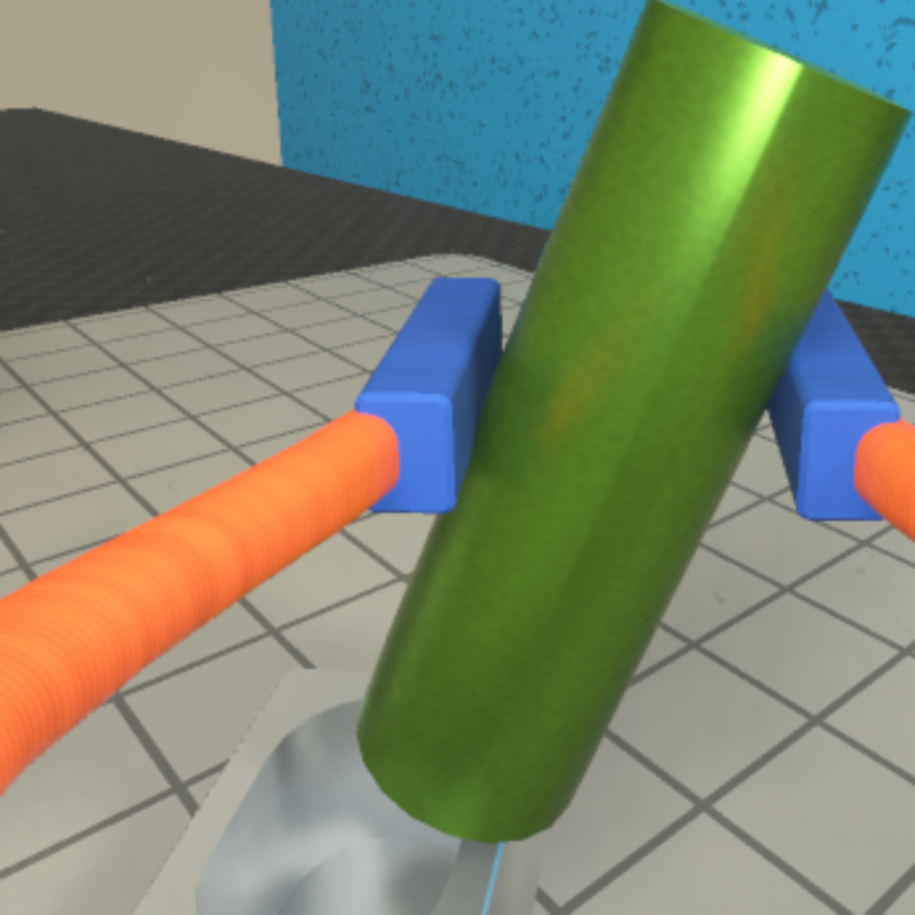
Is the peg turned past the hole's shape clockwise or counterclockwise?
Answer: counterclockwise
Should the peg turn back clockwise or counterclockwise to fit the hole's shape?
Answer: clockwise
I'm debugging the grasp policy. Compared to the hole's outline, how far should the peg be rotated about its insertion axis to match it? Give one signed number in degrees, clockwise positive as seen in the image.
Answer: 4°
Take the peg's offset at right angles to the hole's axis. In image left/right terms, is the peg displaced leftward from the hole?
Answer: No
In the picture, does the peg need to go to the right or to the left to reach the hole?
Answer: It needs to go to the left.
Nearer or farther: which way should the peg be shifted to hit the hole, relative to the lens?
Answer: Nearer
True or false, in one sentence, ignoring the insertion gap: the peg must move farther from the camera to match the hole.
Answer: False, it must not move farther from the camera.
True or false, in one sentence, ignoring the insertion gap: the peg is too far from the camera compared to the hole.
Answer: True, it is too far from the camera.
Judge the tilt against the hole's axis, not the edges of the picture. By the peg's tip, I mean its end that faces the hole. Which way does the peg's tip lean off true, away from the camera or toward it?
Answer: Away
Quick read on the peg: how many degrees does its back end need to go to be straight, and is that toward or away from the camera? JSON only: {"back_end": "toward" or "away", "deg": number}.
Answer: {"back_end": "away", "deg": 7}
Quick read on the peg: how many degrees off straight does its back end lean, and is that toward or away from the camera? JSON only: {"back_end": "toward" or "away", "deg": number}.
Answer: {"back_end": "toward", "deg": 7}
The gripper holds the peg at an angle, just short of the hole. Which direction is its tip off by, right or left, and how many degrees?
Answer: Left, 21 degrees
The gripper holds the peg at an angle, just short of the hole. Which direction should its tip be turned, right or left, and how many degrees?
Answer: Right, 21 degrees
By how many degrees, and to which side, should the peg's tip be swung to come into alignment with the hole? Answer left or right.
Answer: 21 degrees, right
